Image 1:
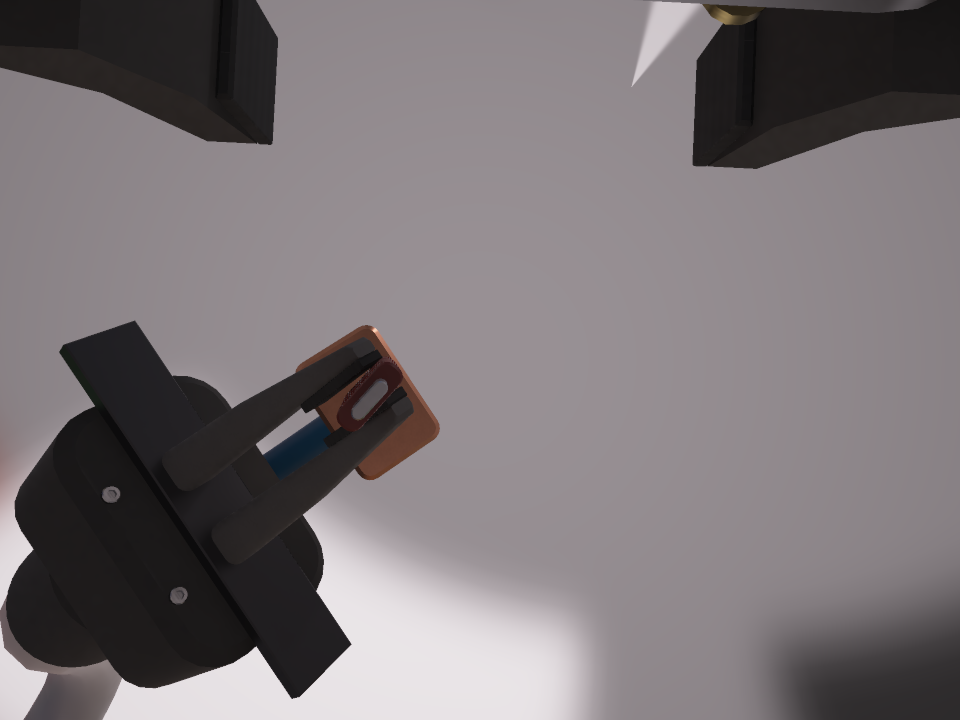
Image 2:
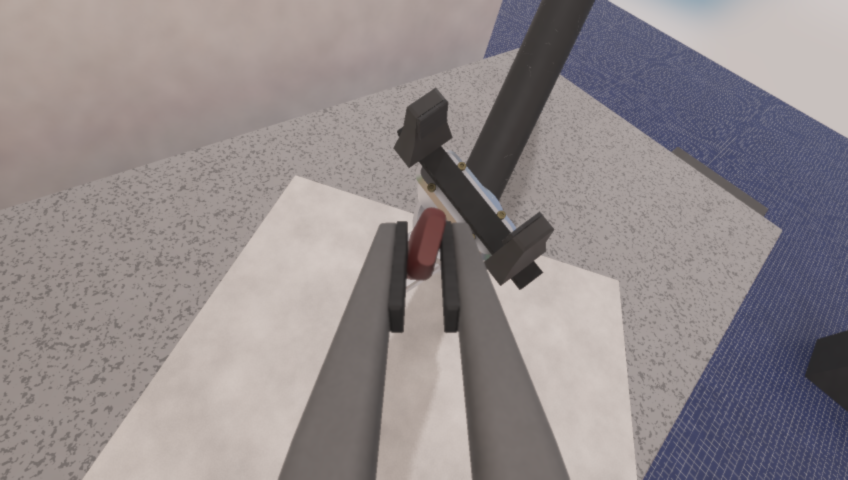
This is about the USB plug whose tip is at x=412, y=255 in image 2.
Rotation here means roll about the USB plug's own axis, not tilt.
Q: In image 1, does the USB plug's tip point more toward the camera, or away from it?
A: toward
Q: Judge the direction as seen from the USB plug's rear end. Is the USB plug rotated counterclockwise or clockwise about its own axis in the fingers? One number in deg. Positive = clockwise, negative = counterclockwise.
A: +15
